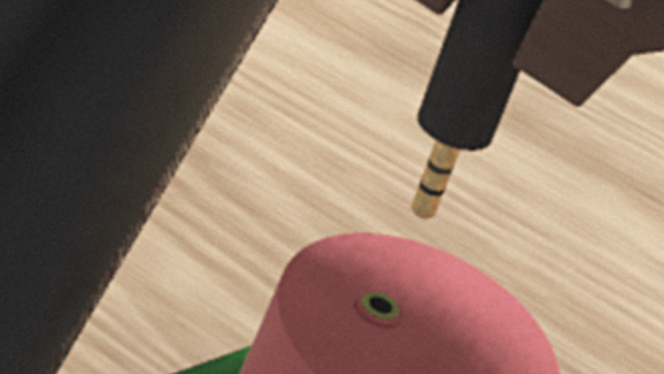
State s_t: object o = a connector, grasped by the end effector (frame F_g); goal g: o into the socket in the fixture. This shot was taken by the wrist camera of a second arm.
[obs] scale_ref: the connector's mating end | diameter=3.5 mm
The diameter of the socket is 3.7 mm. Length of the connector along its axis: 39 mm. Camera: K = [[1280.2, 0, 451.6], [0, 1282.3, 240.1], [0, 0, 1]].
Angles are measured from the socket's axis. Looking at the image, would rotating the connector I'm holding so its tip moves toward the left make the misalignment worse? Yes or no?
No
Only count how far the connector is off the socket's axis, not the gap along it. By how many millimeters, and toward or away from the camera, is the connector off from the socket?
3.3 mm toward the camera.
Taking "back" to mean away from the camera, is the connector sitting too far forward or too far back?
too far forward
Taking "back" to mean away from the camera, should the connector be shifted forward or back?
back
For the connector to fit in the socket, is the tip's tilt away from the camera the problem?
Yes
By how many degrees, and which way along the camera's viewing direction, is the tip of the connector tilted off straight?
2° away from the camera
